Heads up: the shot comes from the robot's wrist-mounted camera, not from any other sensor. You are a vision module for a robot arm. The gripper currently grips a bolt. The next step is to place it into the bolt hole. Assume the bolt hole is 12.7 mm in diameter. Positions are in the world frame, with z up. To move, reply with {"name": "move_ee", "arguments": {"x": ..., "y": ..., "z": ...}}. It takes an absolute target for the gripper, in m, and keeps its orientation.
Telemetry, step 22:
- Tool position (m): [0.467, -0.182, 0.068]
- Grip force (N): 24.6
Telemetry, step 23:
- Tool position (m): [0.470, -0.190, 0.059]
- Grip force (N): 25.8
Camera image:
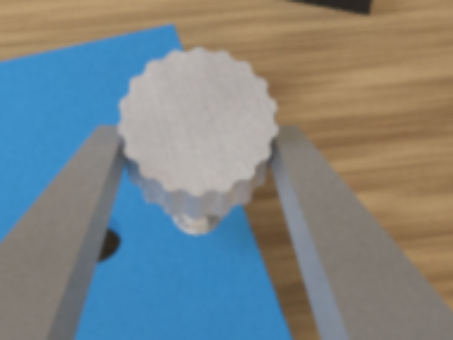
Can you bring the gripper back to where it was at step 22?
{"name": "move_ee", "arguments": {"x": 0.467, "y": -0.182, "z": 0.068}}

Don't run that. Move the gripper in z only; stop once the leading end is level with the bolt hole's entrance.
{"name": "move_ee", "arguments": {"x": 0.470, "y": -0.190, "z": 0.050}}
